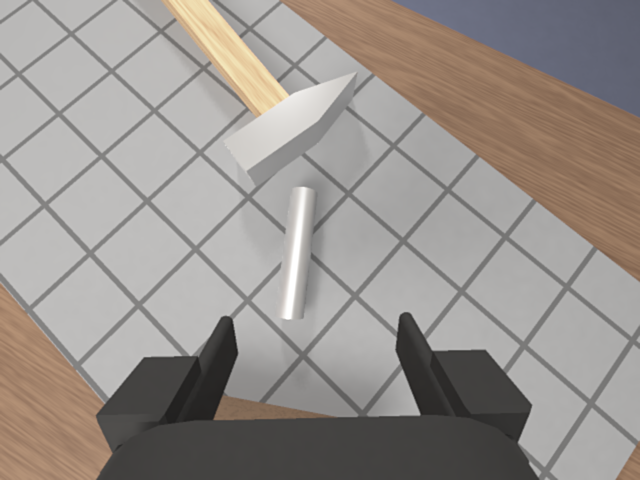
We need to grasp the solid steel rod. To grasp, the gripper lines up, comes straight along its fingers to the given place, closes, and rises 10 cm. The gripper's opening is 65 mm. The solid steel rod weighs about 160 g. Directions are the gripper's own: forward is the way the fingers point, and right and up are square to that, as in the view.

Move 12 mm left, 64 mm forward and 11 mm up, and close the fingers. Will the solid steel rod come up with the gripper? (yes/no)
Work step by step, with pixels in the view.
Open fingertips: (246, 250) and (348, 248)
Their height above the table: 12 mm
Way in: clear.
The fingers overlap it by 13 mm from their tips.
Width at the pads: 17 mm
Once gripped, the pads press on it about 10° from head-on.
Weight: about 160 g
Center of mass: (297, 251)
The pads can hold that.
Answer: yes
